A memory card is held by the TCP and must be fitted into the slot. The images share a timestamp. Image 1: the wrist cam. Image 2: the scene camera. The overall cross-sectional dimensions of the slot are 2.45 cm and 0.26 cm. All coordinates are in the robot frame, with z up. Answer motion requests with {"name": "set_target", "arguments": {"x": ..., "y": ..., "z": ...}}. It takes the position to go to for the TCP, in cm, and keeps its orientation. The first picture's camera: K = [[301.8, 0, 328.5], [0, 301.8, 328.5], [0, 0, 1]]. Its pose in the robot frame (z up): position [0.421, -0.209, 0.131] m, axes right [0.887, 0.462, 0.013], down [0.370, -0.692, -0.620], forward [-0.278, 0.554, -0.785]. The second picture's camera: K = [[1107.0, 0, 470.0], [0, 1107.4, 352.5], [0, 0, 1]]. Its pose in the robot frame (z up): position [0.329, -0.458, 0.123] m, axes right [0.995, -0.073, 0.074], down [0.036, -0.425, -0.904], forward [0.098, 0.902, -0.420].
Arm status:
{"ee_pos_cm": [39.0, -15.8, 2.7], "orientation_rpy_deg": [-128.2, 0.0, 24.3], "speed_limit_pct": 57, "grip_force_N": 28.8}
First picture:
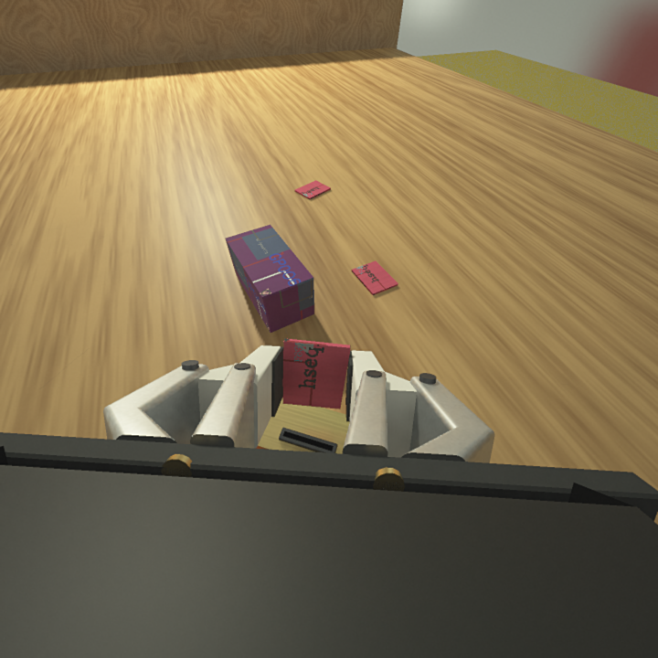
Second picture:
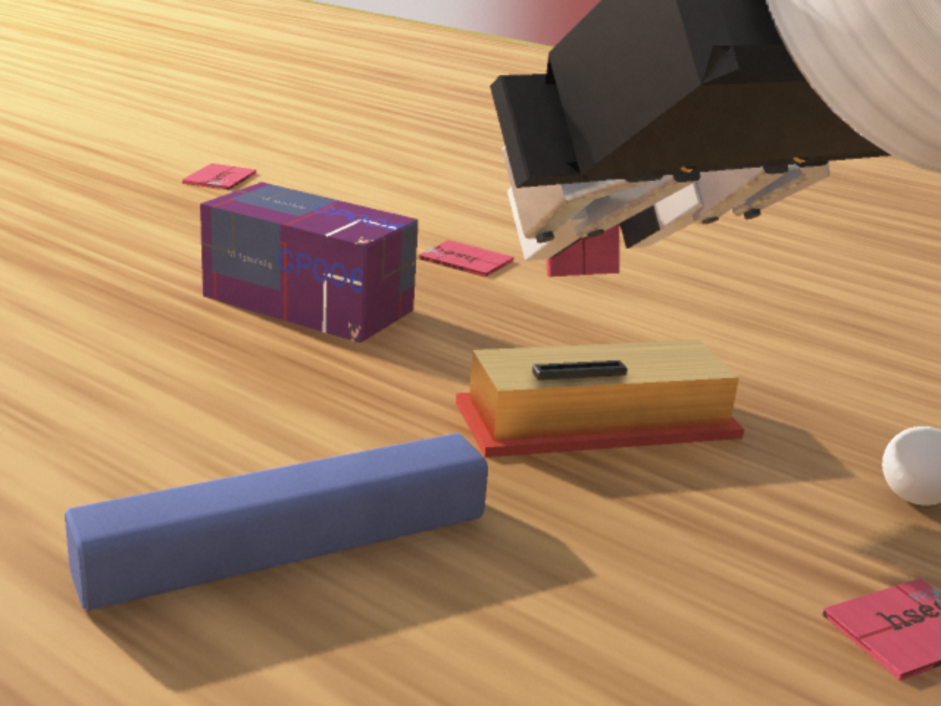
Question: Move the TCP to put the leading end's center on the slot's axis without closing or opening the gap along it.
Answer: {"name": "set_target", "arguments": {"x": 39.1, "y": -16.5, "z": 2.7}}
